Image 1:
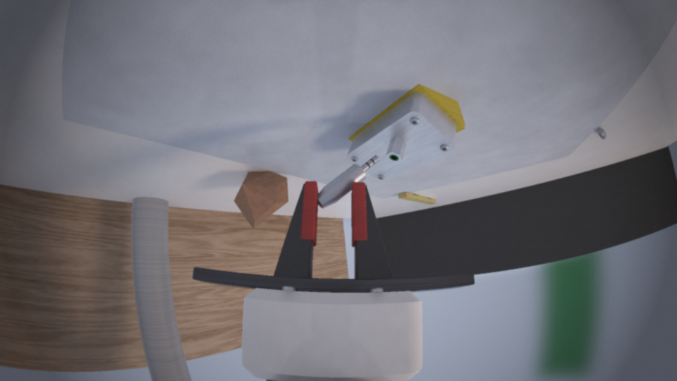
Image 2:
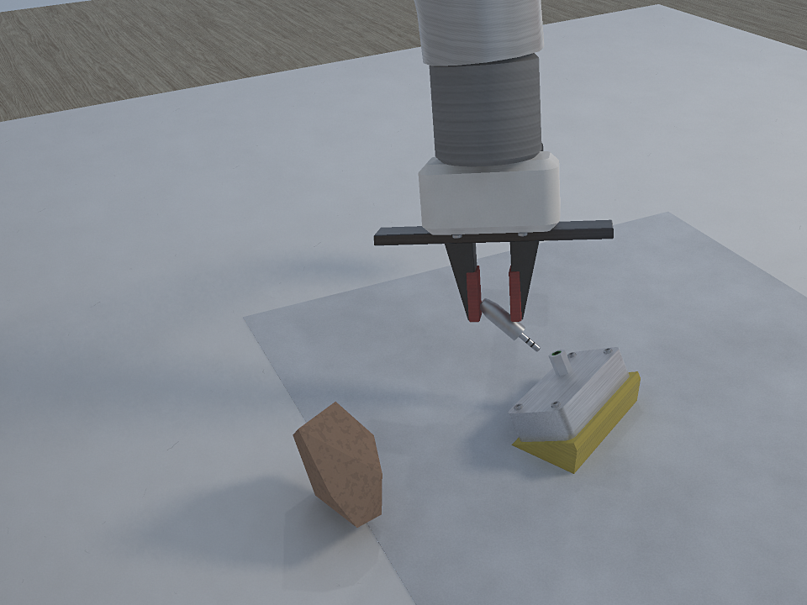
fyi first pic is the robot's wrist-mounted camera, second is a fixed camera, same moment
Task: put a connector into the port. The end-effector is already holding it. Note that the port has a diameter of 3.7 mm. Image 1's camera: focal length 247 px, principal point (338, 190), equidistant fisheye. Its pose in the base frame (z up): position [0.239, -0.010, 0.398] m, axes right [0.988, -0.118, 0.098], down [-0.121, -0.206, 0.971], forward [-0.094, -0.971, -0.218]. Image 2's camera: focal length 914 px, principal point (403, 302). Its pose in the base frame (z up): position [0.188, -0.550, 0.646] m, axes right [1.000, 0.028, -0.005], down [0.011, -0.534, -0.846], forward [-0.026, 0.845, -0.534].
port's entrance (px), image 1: (394, 157)
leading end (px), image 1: (377, 157)
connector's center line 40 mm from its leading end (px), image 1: (320, 201)
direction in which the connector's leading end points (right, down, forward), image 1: [0.74, -0.58, 0.33]
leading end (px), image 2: (538, 349)
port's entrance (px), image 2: (556, 353)
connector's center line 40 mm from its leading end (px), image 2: (483, 303)
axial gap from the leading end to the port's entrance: 4.4 mm
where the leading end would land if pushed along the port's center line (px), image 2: (541, 356)
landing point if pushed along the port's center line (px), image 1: (379, 151)
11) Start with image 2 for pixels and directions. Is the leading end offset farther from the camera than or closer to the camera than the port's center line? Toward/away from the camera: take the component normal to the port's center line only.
farther
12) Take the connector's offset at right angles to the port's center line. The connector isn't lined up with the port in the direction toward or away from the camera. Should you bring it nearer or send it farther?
Nearer
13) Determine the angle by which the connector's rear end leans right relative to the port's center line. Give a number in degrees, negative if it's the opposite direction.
-28
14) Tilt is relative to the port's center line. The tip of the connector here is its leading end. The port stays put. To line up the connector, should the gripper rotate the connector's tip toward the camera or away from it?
Rotate the tip 6° away from the camera.
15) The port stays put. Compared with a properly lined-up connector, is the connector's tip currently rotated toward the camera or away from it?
The tip is rotated 6° toward the camera.
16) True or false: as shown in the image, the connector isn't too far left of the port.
False
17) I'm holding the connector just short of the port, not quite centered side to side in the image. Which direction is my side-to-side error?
Leftward.
